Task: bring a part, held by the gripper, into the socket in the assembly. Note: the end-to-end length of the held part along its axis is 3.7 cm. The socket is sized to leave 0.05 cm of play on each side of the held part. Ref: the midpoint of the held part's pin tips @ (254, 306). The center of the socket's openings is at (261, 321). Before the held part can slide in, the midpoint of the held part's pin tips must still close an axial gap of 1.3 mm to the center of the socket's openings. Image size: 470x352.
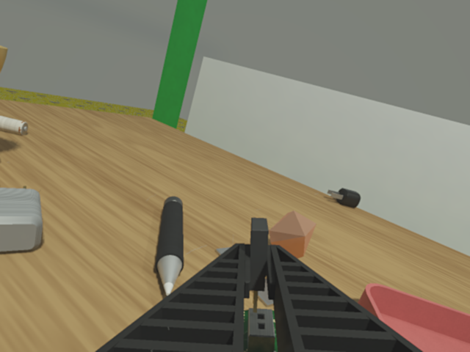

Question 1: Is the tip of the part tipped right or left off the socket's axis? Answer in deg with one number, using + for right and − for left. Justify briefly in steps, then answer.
Tip at (254, 306)
30 mm back along its center line: (258, 240)
If it were straight, that would be at (258, 240)
The difference has a component of 0.0 px left
At about 2.66 px/mm, that's 0.0 / 2.66 = 0.0 mm
Its tail end leans asin(0.0 / 30) = 0° that way
=> 0
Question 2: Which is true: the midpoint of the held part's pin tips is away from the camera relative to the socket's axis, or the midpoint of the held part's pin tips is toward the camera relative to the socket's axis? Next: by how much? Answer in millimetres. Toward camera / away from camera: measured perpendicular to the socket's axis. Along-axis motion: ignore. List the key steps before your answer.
Tip at (254, 306), socket at (261, 321)
Gap along the axis ≈ 1.3 mm
Pushed straight in, it lands at (254, 309)
Its miss has a component of 10.7 px away from the camera
Scale that way ≈ 1.8 px/mm
Offset = 10.7 / 1.8 = 5.9 mm
=> 5.9 mm away
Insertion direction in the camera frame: [-0.03, 0.96, 0.28]
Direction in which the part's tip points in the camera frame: [-0.03, 0.96, 0.28]
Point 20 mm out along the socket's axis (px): (264, 276)
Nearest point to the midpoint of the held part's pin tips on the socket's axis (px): (261, 318)
